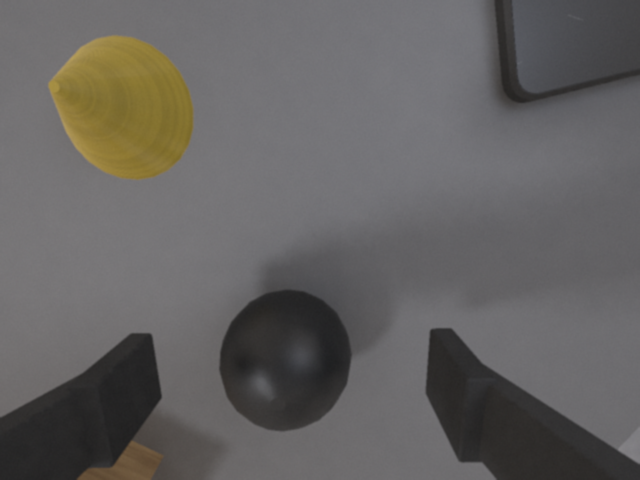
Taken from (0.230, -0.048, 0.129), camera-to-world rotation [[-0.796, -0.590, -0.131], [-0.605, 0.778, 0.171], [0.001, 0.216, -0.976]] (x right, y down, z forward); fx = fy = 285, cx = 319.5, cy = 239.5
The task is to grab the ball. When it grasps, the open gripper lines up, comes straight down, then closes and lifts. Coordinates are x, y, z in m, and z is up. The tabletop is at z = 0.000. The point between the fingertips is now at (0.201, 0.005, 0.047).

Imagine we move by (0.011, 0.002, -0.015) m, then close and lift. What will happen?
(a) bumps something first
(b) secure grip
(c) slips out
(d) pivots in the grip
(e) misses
b
